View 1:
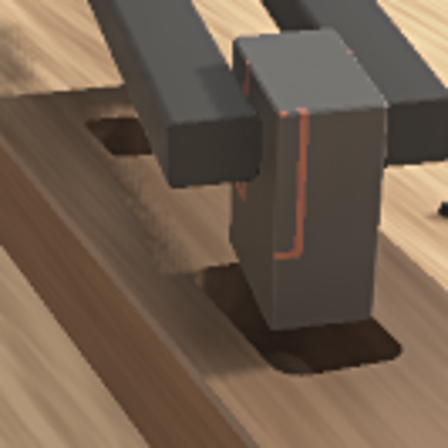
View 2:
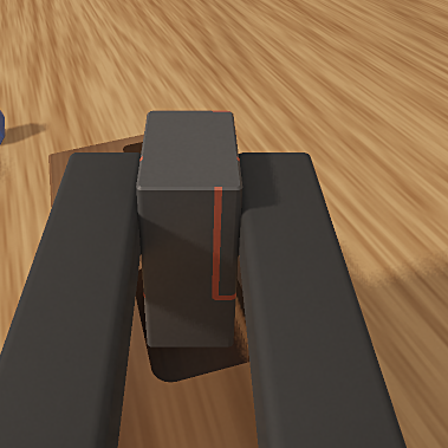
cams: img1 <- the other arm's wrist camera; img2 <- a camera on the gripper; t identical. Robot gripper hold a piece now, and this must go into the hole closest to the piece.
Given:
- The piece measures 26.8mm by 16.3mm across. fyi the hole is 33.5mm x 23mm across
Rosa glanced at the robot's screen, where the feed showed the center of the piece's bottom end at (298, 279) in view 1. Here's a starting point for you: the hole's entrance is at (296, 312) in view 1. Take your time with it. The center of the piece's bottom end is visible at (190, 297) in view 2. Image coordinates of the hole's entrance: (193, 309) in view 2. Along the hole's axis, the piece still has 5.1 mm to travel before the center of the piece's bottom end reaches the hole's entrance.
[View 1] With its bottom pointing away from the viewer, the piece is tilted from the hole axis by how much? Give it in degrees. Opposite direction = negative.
3.8

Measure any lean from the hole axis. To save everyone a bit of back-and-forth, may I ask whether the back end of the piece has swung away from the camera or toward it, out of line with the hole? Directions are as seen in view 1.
Toward

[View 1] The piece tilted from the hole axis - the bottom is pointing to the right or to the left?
right

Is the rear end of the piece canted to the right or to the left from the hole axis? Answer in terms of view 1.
left

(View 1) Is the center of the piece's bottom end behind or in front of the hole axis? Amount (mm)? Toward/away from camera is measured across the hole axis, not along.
behind, 1.4 mm

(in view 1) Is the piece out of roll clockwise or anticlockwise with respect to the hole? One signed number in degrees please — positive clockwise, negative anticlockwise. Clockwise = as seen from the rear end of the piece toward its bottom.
13.3
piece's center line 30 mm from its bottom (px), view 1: (306, 106)
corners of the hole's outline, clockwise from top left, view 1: (184, 270), (307, 252), (413, 356), (282, 380)
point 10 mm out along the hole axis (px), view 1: (305, 256)
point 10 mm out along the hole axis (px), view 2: (188, 275)
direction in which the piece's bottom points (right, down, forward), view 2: [0.00, 0.82, 0.58]
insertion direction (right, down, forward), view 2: [0.11, 0.79, 0.60]
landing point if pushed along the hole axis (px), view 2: (193, 314)
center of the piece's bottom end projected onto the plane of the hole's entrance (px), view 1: (294, 307)

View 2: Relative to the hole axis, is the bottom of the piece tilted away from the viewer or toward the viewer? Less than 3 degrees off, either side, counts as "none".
none

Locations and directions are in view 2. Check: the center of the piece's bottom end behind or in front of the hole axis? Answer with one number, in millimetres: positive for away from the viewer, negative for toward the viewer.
-1.4
